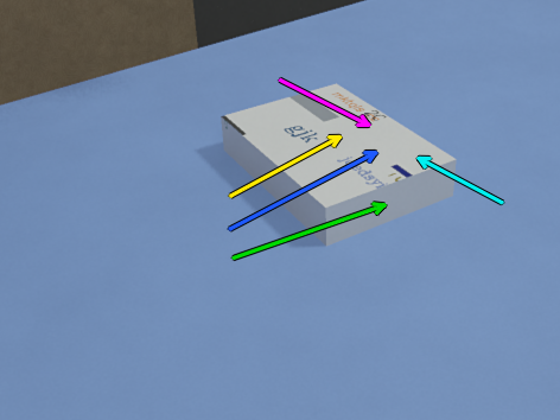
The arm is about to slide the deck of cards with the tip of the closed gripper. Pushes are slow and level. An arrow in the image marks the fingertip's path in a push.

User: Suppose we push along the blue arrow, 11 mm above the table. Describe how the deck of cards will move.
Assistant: It slides, and turns counterclockwise by about 25° (seen from above).
